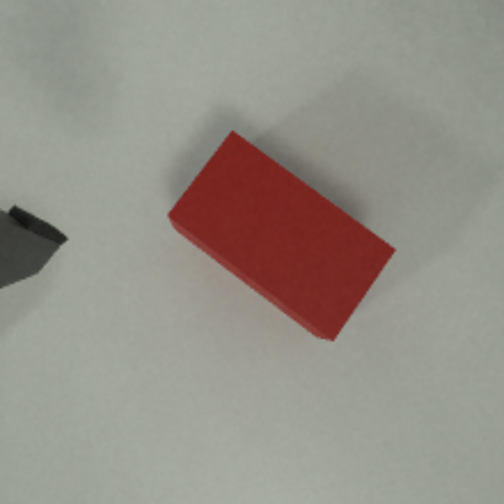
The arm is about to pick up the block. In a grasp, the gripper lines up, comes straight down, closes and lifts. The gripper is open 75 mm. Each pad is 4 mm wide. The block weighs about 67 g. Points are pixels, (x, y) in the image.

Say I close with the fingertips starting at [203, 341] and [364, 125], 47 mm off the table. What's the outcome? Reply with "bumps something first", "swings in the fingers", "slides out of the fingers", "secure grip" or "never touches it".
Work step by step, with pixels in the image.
Way in: clear.
Between the pads: nothing. They close 5 mm short of it.
Answer: never touches it
